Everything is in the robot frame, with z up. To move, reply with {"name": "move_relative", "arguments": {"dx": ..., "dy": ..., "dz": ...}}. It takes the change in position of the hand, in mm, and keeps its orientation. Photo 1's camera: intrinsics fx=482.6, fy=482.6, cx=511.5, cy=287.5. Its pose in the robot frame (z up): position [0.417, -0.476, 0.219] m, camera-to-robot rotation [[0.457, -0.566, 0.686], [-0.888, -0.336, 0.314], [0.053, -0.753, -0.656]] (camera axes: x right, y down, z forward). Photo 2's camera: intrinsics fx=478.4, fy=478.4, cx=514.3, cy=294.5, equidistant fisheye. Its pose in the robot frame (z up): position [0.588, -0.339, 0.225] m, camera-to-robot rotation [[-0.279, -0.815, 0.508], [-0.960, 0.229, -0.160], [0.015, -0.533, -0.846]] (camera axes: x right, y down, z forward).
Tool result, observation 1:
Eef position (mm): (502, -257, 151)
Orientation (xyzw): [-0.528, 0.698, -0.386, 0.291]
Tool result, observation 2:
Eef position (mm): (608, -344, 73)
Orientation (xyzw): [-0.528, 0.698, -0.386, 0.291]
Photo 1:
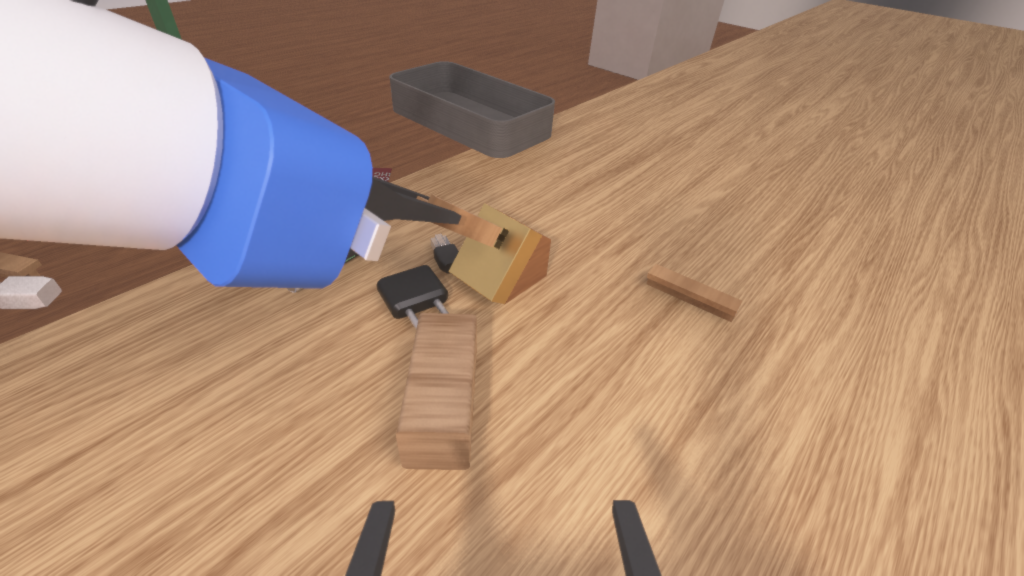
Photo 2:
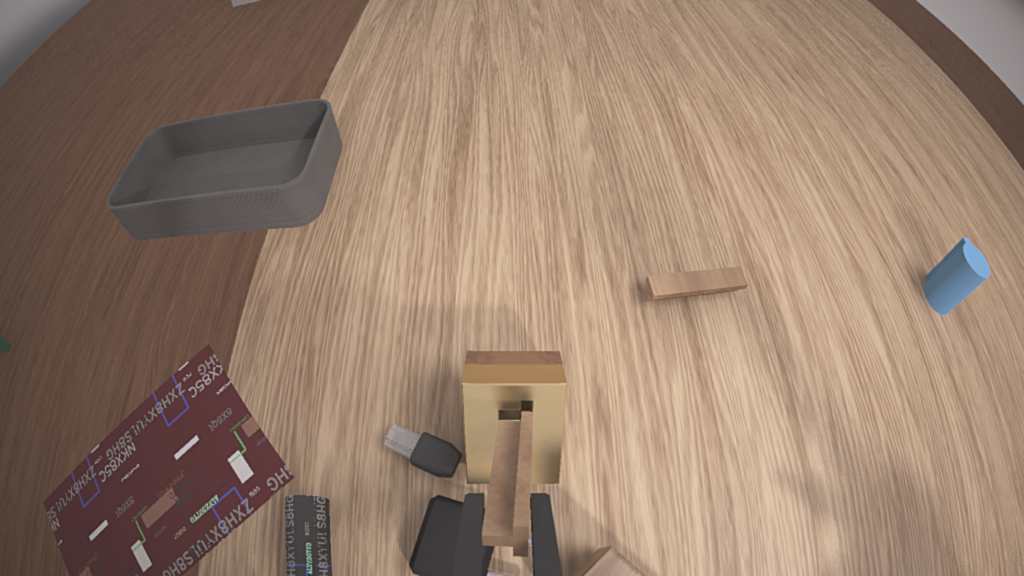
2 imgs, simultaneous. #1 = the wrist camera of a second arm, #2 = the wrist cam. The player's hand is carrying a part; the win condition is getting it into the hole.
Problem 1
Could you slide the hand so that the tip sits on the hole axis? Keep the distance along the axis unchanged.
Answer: {"name": "move_relative", "arguments": {"dx": 0, "dy": 0, "dz": 0}}
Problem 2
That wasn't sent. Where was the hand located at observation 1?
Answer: (502, -257, 151)
